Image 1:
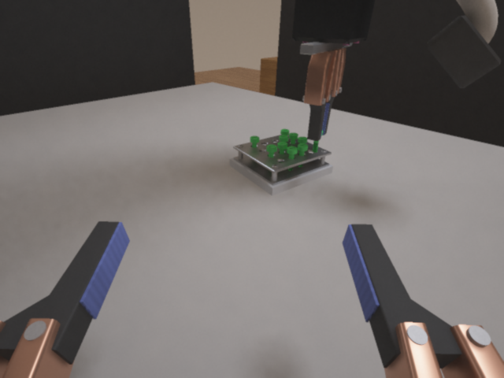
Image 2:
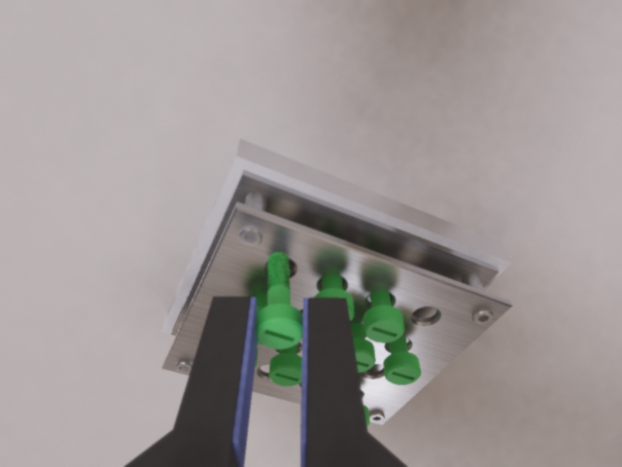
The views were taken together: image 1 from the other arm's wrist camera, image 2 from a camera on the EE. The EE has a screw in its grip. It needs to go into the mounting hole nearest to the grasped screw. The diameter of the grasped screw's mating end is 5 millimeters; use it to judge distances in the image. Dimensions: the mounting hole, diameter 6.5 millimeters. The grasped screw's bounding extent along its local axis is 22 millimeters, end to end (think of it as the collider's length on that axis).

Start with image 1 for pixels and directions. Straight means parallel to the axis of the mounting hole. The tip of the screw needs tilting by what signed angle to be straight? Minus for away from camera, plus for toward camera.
+4°
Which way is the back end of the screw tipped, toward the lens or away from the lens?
Toward the lens
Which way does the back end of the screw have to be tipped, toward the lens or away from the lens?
Away from the lens
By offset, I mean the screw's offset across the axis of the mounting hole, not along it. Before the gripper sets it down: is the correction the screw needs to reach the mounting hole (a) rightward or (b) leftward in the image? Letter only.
b
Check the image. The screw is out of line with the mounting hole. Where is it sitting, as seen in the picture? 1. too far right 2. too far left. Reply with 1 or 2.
1
